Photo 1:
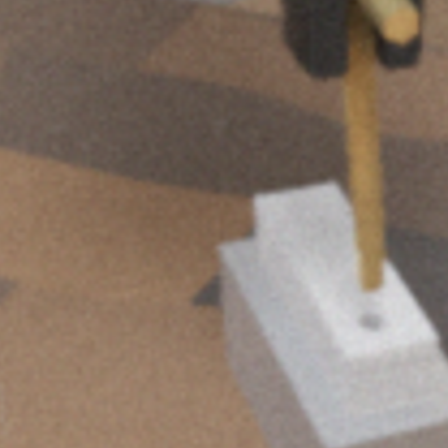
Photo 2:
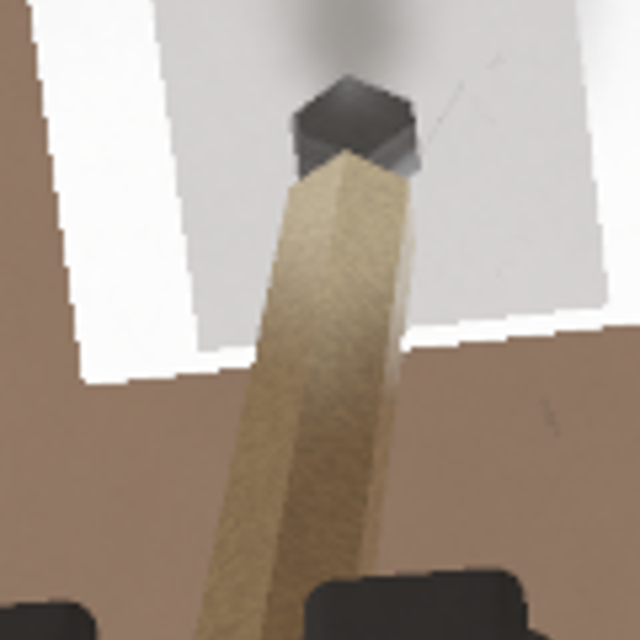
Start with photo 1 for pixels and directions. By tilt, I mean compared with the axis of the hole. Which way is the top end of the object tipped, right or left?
It's tipped left.
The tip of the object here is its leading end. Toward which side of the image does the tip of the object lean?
Right
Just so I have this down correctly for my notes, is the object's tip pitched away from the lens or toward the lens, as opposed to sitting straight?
Away
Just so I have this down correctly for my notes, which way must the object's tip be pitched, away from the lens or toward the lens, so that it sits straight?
Toward
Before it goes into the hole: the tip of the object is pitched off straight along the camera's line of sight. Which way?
Away from the lens
